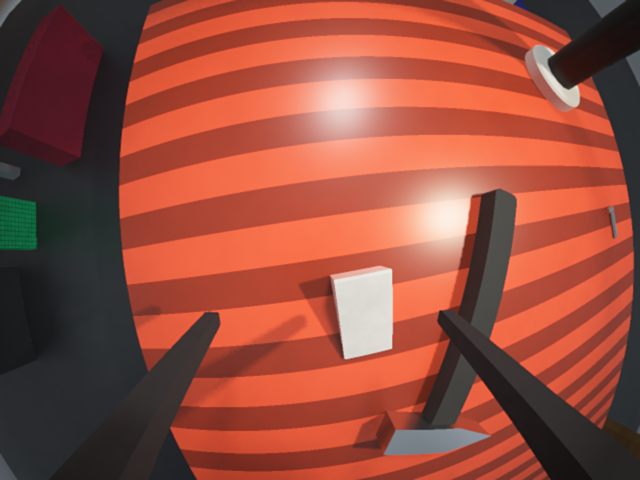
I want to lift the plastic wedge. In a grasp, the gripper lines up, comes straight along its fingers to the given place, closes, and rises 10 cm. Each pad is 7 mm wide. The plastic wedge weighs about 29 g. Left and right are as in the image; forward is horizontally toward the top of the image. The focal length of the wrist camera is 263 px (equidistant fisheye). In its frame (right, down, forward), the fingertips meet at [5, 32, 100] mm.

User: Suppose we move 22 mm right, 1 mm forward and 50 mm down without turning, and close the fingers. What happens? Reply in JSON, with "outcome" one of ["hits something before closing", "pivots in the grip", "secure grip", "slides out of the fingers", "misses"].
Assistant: {"outcome": "misses"}

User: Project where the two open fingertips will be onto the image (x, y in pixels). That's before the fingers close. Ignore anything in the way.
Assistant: [285, 294] and [432, 291]
